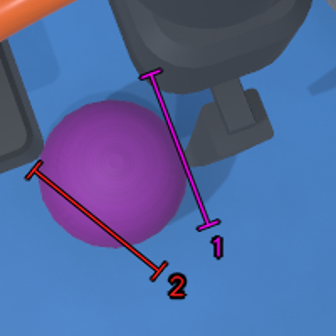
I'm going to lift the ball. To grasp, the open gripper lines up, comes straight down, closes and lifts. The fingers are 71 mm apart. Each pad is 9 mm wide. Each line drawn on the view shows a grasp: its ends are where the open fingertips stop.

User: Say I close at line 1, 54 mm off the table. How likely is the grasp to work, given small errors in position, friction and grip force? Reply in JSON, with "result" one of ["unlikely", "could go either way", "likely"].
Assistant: {"result": "unlikely"}
